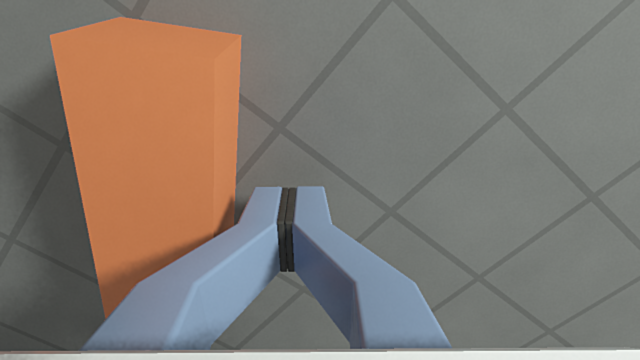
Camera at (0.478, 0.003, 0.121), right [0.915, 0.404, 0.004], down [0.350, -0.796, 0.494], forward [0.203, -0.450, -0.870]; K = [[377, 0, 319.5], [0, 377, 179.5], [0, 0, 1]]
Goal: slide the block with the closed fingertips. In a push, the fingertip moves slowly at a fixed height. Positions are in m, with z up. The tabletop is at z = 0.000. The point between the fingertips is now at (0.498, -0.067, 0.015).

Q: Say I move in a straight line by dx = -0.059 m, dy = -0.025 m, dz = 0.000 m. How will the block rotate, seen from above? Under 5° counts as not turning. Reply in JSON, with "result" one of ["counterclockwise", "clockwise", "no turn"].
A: {"result": "clockwise"}

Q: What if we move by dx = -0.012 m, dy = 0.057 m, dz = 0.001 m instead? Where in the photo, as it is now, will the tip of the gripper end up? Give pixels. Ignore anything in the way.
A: (327, 32)
